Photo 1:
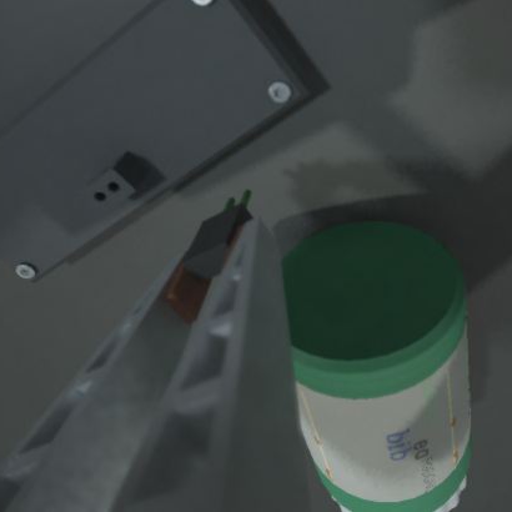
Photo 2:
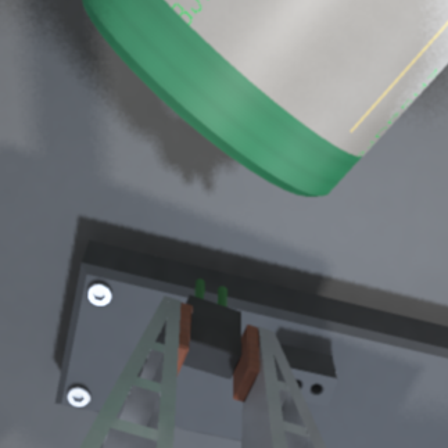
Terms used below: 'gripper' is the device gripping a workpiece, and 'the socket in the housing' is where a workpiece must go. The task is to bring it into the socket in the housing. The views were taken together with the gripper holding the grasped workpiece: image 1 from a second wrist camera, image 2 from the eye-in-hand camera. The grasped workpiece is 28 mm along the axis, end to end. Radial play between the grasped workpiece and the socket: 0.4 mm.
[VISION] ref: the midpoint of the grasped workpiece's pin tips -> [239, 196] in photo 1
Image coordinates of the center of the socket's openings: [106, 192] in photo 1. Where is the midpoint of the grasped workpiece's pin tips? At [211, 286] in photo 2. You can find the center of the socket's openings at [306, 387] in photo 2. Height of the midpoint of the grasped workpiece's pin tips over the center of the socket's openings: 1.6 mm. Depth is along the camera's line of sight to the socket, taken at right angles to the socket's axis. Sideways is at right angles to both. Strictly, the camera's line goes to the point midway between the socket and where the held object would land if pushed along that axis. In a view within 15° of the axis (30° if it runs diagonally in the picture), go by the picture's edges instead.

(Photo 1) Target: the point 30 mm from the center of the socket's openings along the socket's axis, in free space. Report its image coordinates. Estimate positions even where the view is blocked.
[43, 269]

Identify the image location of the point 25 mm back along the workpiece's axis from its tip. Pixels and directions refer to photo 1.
[215, 255]

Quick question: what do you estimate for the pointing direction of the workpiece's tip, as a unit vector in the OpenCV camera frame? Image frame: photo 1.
[0.01, -0.45, 0.89]

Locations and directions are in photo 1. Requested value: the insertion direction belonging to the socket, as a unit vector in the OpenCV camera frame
[-0.03, -0.49, 0.87]

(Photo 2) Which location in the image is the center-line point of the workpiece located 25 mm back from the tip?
[208, 350]

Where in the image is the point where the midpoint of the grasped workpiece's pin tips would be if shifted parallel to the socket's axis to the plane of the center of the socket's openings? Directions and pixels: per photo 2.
[211, 283]

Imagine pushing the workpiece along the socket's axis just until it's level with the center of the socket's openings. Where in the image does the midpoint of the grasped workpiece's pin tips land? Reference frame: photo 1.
[240, 193]

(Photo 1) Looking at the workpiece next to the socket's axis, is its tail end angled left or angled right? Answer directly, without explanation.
left

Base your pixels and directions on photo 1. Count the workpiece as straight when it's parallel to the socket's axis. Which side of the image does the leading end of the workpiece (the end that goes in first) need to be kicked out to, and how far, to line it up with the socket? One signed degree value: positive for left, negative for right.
3°

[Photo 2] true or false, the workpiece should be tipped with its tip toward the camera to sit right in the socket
false

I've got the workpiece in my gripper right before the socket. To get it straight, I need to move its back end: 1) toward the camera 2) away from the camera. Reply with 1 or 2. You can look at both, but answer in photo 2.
1

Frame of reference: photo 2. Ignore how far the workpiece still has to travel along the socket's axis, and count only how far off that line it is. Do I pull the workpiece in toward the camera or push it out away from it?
Push it out away from the camera, 29 mm.
